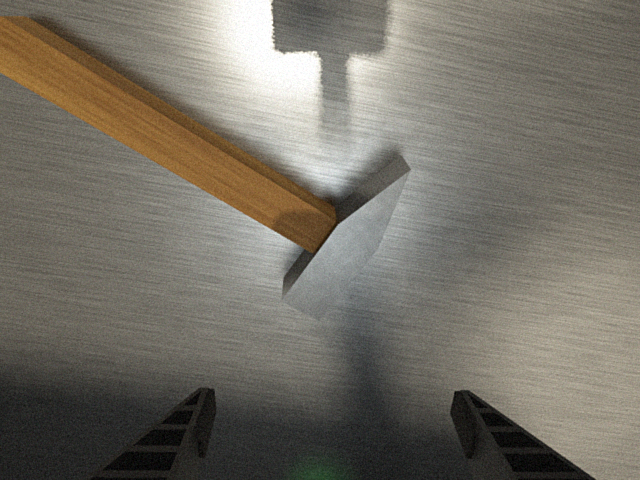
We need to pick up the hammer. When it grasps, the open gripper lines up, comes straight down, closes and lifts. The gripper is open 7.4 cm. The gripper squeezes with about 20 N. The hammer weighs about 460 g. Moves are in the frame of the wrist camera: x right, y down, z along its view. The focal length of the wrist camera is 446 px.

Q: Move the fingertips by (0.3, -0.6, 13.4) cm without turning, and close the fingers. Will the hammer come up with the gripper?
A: No.

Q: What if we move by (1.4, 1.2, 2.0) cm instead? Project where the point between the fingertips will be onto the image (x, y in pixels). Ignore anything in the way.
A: (372, 414)

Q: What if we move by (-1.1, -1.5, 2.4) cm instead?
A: (302, 334)
